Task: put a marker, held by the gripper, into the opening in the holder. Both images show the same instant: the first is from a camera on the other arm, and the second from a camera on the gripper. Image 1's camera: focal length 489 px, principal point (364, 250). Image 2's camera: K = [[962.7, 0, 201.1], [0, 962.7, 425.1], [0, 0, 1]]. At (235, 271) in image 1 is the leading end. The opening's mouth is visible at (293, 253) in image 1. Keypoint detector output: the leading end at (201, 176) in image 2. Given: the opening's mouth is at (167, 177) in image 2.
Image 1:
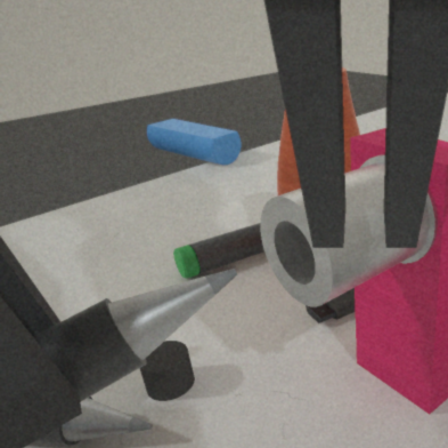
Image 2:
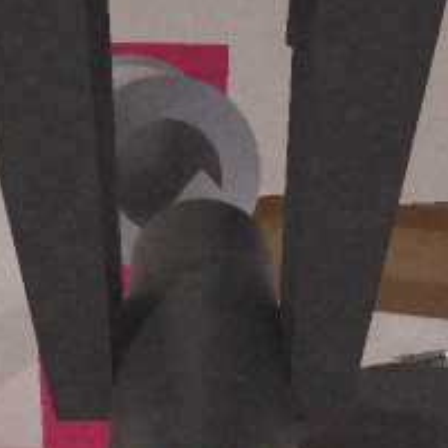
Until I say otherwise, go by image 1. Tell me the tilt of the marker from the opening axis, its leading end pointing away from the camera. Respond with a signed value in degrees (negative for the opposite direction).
-18

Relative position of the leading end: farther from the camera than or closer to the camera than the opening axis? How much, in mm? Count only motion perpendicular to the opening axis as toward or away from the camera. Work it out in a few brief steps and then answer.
Image 1: leading end at (235, 271), opening at (293, 253)
Image 2: leading end at (201, 176), opening at (167, 177)
Let g be the gap along the axis, d the offset away from image 1's camera, and s the offset downward in image 1
s ≈ -1.5 mm
In image 1 it looks 15.2 mm out along the axis: 0.87 g + 0.5 d = 15.2
In image 2 it looks -3.3 mm across the axis (down is positive): 0.94 d + 0.33 s = -3.3
Solving: g = 19.2 mm, d = -3.0 mm
So: closer, 3.0 mm

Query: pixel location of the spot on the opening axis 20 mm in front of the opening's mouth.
(231, 280)

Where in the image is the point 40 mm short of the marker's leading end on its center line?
(76, 358)

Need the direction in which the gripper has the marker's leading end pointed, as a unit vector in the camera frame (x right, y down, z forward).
[0.82, -0.48, 0.32]

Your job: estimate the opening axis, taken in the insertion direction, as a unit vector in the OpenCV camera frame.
[0.72, -0.34, 0.61]

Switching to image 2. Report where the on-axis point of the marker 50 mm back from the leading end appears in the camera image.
(201, 357)

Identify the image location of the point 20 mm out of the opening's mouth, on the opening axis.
(191, 197)

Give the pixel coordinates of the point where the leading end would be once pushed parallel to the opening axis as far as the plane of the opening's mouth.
(177, 160)

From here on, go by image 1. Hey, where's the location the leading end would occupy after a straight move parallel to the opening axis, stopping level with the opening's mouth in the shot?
(296, 245)
